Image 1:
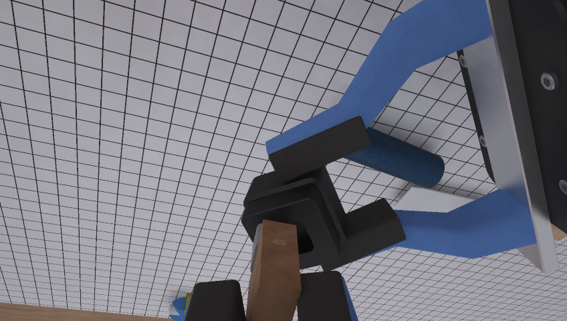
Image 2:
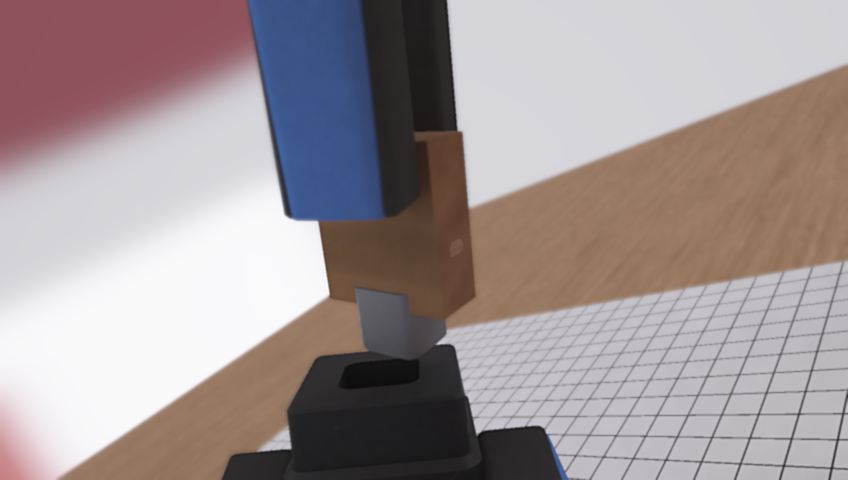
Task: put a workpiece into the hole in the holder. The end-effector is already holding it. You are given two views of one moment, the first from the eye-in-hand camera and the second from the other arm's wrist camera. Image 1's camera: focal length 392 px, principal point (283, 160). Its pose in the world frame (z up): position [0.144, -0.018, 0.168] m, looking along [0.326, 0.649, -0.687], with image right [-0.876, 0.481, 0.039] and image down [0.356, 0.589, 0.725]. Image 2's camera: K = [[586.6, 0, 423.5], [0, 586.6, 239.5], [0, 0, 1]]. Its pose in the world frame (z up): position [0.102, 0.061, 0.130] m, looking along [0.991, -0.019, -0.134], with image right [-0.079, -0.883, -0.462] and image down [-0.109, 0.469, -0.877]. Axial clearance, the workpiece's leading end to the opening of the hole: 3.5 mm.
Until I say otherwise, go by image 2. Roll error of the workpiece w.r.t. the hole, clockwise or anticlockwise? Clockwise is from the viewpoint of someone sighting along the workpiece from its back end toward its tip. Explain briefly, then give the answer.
Across its tip, its midline runs from (381, 335) to (432, 346)
Matched to the hole, that would run from (374, 344) to (437, 337)
So it's rolled about 36° clockwise
=> Clockwise
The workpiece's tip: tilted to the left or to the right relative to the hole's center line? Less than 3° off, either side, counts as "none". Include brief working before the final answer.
Tip at (405, 341)
20 mm back along its center line: (391, 219)
If it were straight, that would be at (393, 215)
The difference has a component of 2.7 px to the left
At about 6.61 px/mm, that's 2.7 / 6.61 = 0.4 mm
Its back end leans asin(0.4 / 20) = 1° that way, so its tip points to the right
=> none
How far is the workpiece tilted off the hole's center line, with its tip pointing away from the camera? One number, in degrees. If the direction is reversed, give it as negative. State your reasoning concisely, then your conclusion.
If it were straight, the workpiece would be seen about 74° from end-on
It's seen about 64° from end-on
Its back end leans 74 - 64 = 10° nearer to the camera, so its tip points further from the camera
=> 10
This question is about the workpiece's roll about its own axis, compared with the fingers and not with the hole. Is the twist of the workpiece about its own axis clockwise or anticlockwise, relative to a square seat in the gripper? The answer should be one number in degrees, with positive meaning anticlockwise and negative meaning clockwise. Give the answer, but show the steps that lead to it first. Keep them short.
Across its tip, its midline runs from (381, 335) to (432, 346)
Square in the fingers, that would run from (376, 339) to (436, 342)
So it's rolled about 18° clockwise
=> -18
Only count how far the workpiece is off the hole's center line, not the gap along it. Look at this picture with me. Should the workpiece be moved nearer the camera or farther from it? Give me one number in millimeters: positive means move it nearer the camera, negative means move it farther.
+3.4 mm
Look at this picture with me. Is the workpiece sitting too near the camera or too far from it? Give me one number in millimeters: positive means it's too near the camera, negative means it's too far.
-3.4 mm
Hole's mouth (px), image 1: (290, 239)
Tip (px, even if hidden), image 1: (272, 239)
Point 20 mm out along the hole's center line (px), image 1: (280, 288)
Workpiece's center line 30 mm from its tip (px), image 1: (270, 316)
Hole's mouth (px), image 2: (380, 372)
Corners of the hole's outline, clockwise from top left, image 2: (346, 363), (419, 356), (419, 382), (335, 390)
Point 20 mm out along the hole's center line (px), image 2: (366, 243)
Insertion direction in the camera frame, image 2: [0.09, 0.99, 0.12]
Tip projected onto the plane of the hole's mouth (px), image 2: (408, 362)
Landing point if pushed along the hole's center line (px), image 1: (274, 232)
